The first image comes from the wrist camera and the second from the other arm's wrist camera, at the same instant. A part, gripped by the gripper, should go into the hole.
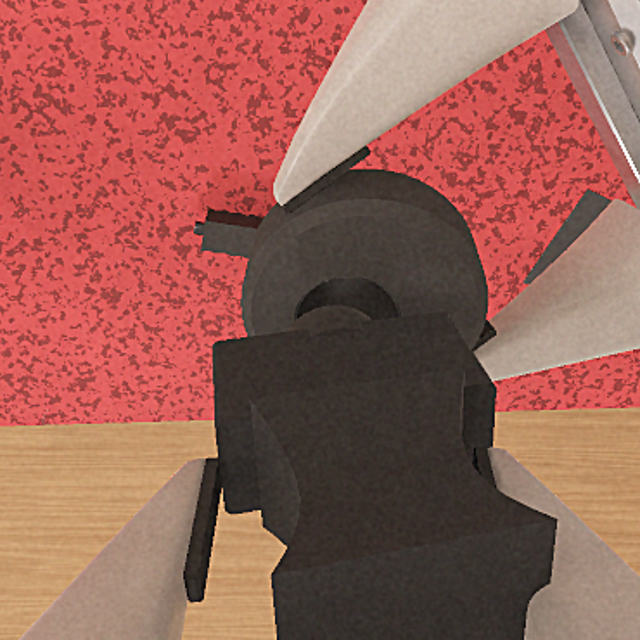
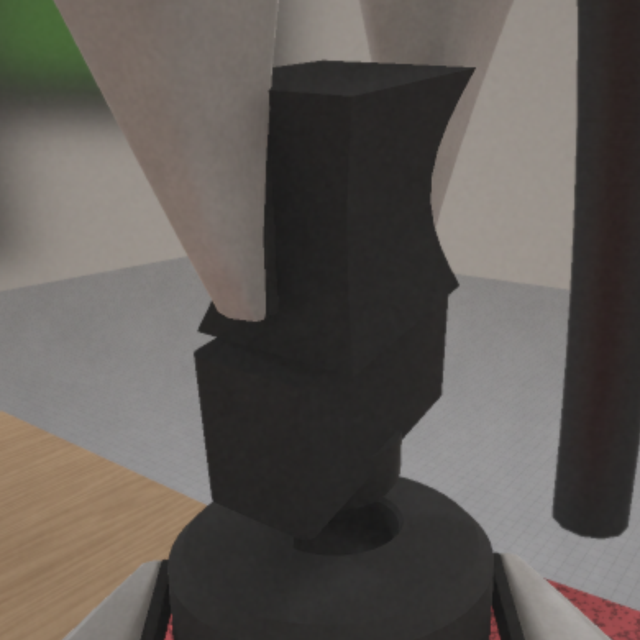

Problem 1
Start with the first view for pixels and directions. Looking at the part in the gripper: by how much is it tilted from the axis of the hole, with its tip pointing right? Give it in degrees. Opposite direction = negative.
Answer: -11

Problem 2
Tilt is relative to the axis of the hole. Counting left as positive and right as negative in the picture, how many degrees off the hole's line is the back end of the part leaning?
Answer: -11°

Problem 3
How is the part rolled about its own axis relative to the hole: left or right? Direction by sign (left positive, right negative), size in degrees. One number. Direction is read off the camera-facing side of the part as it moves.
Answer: -32

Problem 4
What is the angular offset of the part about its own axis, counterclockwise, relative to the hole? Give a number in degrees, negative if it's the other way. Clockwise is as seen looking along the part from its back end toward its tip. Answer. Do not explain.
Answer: -32

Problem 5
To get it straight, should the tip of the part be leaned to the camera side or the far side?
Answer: Lean it 7° to the camera side.

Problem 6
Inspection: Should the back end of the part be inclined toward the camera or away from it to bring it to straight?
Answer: The back end should be inclined 7° away from the camera.

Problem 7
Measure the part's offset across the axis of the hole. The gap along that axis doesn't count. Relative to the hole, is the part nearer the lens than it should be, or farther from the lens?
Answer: Farther

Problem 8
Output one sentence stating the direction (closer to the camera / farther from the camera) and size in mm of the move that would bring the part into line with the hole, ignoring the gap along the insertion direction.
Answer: Move it 1.5 mm closer to the camera.
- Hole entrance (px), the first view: (347, 321)
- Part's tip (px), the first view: (330, 348)
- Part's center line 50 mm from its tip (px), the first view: (394, 549)
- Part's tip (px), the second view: (340, 471)
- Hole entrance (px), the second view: (336, 518)
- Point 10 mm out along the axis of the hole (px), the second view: (335, 461)
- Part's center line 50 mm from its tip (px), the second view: (335, 166)
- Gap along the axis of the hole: 6.7 mm
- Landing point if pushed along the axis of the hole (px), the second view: (340, 507)
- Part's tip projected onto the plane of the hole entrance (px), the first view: (330, 327)

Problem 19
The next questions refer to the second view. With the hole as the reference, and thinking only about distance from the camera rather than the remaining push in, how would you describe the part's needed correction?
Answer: Closer to the camera

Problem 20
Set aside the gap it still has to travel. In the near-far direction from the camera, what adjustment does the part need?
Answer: Move it nearer the camera.
